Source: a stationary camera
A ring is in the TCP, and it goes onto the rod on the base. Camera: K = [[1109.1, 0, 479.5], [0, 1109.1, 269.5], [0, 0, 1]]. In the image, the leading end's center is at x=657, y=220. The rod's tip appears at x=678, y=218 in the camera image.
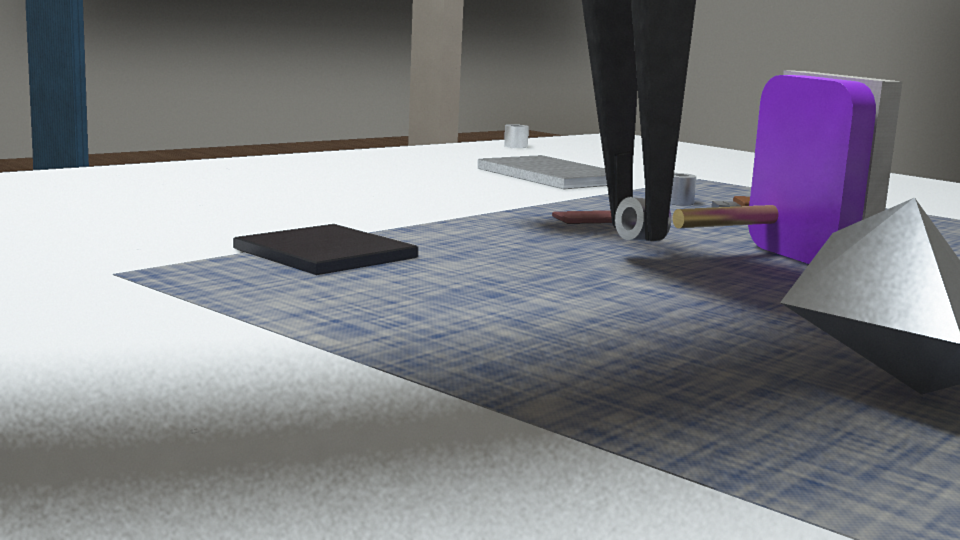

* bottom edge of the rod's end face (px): x=678, y=228
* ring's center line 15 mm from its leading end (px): x=629, y=218
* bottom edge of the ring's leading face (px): x=656, y=241
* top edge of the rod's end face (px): x=677, y=209
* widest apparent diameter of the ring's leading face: 42 px
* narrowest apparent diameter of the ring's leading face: 28 px
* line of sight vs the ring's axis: 48 degrees
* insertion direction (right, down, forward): [0.90, -0.06, 0.43]
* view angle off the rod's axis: 54 degrees
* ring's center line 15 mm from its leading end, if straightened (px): x=626, y=222
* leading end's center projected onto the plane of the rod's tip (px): x=678, y=219
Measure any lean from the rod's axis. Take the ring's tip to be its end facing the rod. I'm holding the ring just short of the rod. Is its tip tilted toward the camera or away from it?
Away from the camera.
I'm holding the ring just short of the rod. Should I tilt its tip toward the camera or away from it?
Toward the camera.
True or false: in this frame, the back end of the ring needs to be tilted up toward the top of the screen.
False
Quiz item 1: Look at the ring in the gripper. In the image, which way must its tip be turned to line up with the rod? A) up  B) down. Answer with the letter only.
A
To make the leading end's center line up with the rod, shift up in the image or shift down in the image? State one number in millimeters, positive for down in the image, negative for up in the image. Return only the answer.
0
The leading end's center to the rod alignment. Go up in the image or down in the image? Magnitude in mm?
0 mm
